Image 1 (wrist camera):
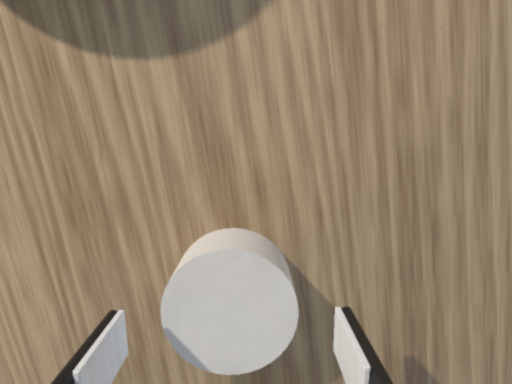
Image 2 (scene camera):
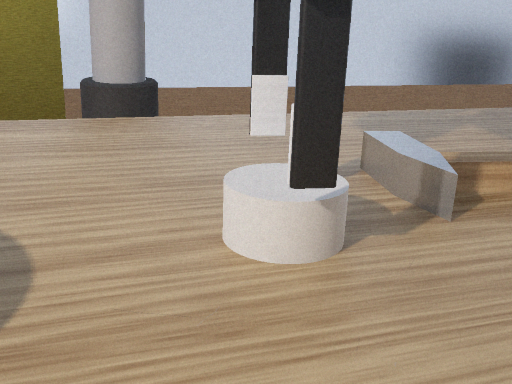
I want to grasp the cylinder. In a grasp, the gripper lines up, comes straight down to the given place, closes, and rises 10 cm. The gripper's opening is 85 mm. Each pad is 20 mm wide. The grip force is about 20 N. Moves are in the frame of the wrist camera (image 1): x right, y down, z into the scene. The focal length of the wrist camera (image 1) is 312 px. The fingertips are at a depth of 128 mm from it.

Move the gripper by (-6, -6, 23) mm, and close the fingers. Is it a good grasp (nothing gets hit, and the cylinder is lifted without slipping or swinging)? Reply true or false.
true

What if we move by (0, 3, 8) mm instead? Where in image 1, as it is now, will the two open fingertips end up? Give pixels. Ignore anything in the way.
(134, 329) and (329, 326)
